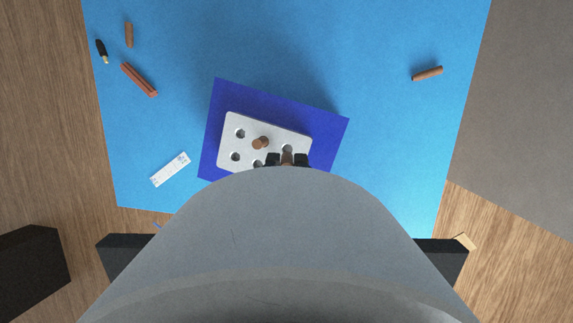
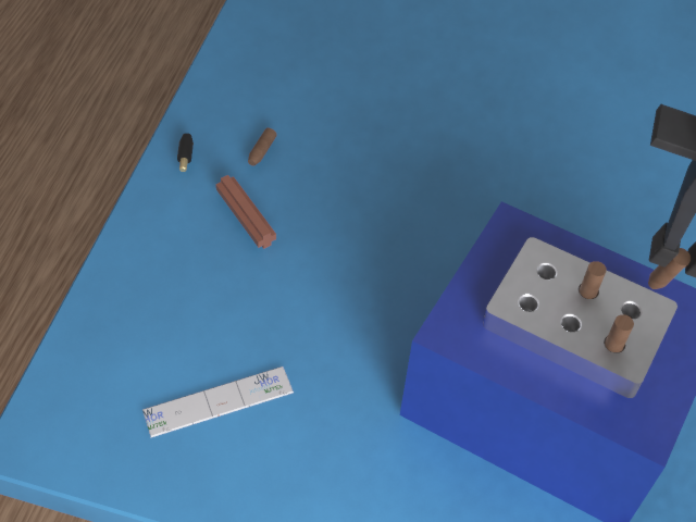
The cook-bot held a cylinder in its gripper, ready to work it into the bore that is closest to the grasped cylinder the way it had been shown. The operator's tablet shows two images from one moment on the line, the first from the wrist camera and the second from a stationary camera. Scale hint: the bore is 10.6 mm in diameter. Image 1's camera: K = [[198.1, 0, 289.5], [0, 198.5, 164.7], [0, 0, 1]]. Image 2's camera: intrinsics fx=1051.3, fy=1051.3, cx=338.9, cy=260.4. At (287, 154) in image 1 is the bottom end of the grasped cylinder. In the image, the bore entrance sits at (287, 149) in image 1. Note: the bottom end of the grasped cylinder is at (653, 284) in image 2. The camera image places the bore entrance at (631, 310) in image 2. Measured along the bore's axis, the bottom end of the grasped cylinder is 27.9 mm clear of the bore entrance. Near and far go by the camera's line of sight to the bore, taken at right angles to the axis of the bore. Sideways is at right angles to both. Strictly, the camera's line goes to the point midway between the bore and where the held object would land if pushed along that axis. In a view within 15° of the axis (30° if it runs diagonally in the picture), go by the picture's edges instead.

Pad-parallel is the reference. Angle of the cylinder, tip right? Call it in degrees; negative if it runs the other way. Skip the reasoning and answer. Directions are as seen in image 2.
0

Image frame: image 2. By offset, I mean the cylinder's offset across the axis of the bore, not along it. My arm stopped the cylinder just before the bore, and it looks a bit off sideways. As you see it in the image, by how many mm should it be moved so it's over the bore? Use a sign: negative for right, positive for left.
+4.9 mm

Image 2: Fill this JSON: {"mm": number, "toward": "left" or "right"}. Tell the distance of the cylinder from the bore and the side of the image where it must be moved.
{"mm": 4.9, "toward": "left"}

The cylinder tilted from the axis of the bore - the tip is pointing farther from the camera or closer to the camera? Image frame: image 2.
Farther

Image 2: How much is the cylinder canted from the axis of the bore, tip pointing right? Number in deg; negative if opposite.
-11

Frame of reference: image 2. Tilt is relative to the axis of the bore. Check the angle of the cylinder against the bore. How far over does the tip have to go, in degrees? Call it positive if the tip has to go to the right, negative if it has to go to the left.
+11°
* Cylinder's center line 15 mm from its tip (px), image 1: (287, 160)
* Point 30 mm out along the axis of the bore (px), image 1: (281, 154)
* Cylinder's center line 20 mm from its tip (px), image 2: (669, 268)
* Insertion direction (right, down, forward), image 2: [-0.03, 0.59, 0.80]
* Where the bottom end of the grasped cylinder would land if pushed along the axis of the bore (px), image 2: (640, 312)
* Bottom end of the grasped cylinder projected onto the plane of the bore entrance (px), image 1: (291, 149)

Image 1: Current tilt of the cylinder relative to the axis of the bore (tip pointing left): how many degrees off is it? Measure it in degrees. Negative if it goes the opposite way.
9
